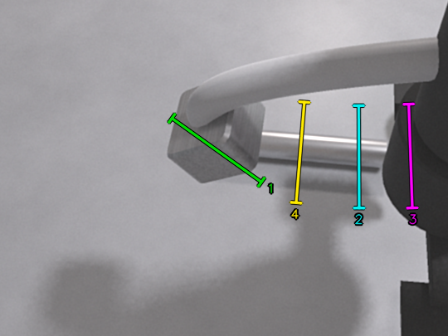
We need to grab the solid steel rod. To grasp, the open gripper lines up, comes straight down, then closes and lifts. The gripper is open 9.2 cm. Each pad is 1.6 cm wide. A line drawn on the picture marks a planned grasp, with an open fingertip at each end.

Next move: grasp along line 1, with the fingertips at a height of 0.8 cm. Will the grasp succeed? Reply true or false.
false
